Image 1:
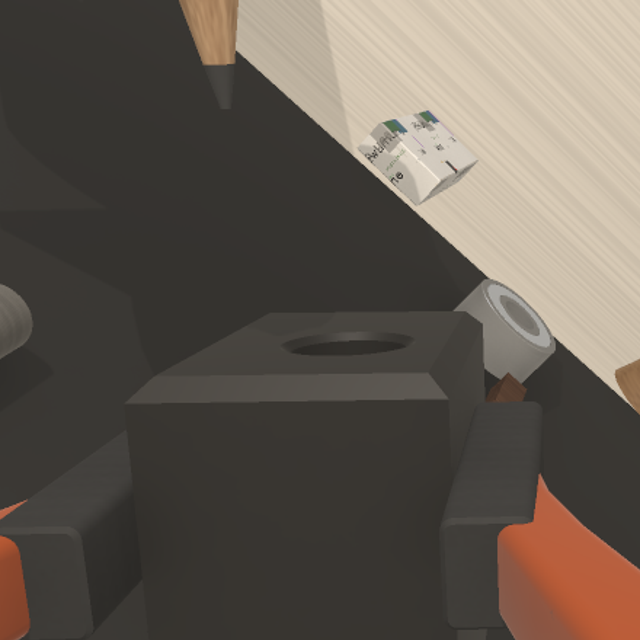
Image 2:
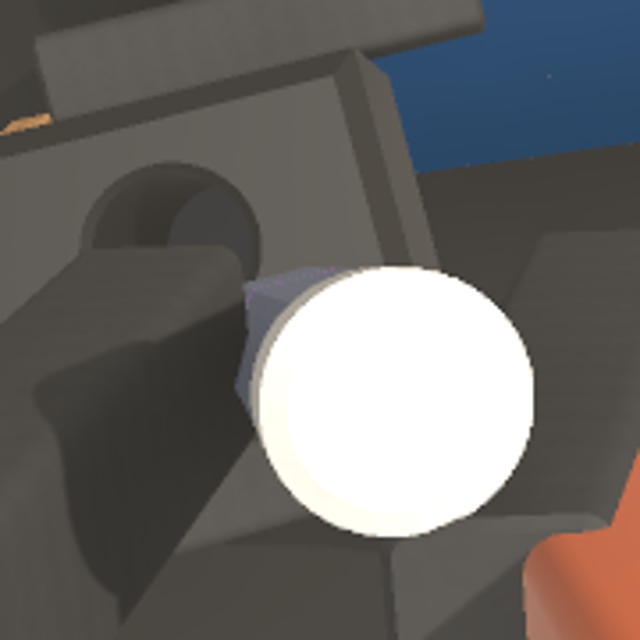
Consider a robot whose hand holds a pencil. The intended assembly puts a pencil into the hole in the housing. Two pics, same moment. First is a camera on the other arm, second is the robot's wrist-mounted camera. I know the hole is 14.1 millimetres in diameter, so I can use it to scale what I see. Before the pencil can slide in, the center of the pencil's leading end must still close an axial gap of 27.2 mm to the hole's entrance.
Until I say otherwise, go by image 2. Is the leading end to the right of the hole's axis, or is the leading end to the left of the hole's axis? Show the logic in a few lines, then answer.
Leading end at (276, 327), hole at (171, 249)
Gap along the axis ≈ 27.2 mm
Pushed straight in, it lands at (311, 316)
Its miss has a component of 141.2 px to the right
Scale that way ≈ 11.39 px/mm
Offset = 141.2 / 11.39 = 12.4 mm
Answer: right
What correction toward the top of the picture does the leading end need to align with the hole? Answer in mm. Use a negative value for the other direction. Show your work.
Leading end at (276, 327), hole at (171, 249)
Gap along the axis ≈ 27.2 mm
Pushed straight in, it lands at (311, 316)
Its miss has a component of 67.5 px toward the bottom of the picture
Scale that way ≈ 10.97 px/mm
Offset = 67.5 / 10.97 = 6.2 mm
Answer: 6.2
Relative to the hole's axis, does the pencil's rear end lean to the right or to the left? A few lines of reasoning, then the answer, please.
Leading end at (276, 327)
50 mm back along its center line: (310, 348)
If it were straight, that would be at (180, 358)
The difference has a component of 128.1 px to the right
At about 16.93 px/mm, that's 128.1 / 16.93 = 7.6 mm
Its rear end leans asin(7.6 / 50) = 9° that way, so its leading end points to the left
Answer: right
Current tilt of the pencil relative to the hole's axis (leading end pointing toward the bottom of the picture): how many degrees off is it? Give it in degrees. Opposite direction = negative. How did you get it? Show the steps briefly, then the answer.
Leading end at (276, 327)
50 mm back along its center line: (310, 348)
If it were straight, that would be at (180, 358)
The difference has a component of 8.3 px toward the top of the picture
At about 16.33 px/mm, that's 8.3 / 16.33 = 0.5 mm
Its rear end leans asin(0.5 / 50) = 1° that way, so its leading end points toward the bottom of the picture
Answer: 1
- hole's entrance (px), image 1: (348, 343)
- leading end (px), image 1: (226, 108)
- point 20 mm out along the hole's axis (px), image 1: (339, 176)
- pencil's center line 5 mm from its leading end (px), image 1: (218, 59)
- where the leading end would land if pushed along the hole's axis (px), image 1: (246, 361)
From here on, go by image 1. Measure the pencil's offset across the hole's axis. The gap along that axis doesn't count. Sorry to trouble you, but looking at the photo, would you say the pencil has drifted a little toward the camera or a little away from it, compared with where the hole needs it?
toward
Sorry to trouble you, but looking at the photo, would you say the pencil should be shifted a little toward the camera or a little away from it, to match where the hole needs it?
away
